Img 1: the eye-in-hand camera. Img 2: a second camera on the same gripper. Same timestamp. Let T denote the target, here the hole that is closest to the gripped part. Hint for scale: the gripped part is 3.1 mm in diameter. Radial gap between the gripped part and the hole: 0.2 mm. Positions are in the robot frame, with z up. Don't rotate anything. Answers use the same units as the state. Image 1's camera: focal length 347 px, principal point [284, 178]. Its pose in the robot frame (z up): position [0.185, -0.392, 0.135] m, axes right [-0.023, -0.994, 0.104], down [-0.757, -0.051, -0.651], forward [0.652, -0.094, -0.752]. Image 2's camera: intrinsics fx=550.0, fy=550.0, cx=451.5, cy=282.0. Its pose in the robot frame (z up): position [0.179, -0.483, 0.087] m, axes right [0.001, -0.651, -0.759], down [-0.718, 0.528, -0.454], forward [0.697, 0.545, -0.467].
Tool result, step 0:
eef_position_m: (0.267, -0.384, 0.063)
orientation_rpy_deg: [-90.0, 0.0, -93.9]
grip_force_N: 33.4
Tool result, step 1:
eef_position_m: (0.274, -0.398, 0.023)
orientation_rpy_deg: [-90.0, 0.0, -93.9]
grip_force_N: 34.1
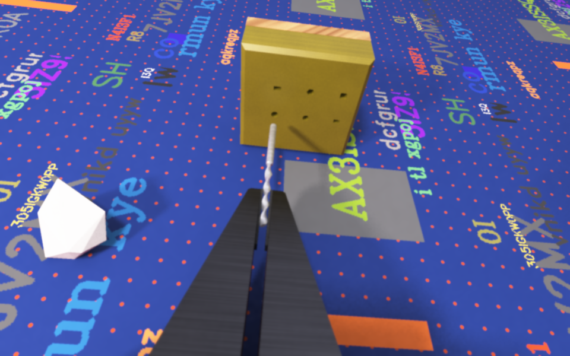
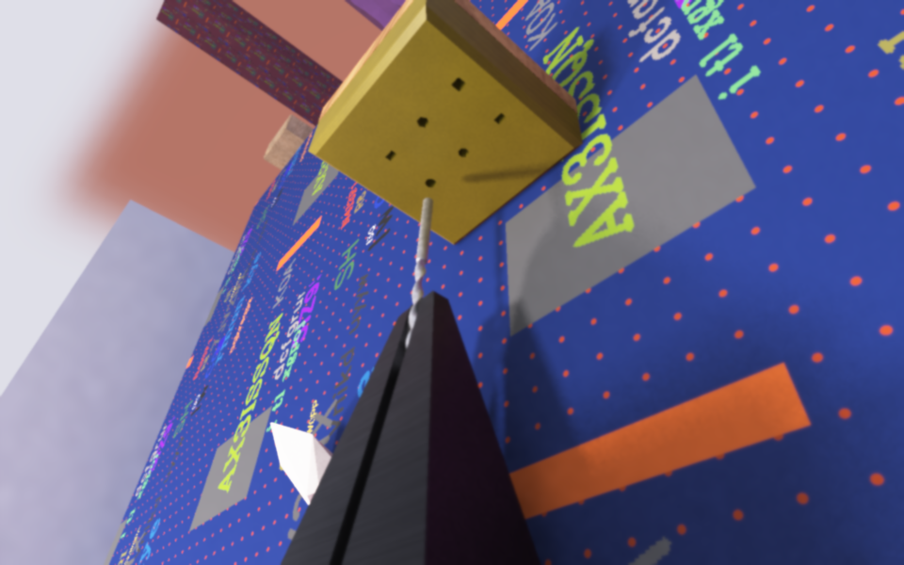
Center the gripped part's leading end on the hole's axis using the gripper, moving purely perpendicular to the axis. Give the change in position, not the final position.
(0.000, 0.000, 0.000)

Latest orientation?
[-90.0, 0.0, -93.9]
